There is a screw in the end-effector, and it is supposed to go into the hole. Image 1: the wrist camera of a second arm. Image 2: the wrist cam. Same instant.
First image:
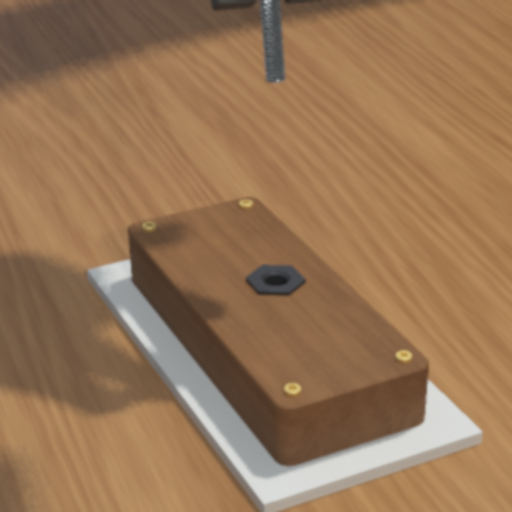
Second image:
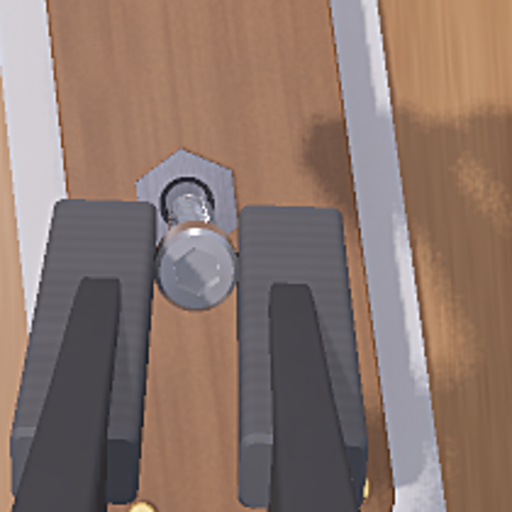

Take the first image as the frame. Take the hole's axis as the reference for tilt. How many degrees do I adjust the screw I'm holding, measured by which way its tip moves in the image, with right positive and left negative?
-4°

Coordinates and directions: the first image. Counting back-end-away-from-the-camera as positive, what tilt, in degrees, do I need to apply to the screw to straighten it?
-9 degrees

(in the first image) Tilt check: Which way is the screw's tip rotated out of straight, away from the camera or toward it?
The tip is rotated 9° toward the camera.

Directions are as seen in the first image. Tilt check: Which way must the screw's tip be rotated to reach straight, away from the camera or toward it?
The tip must be rotated 9° away from the camera.
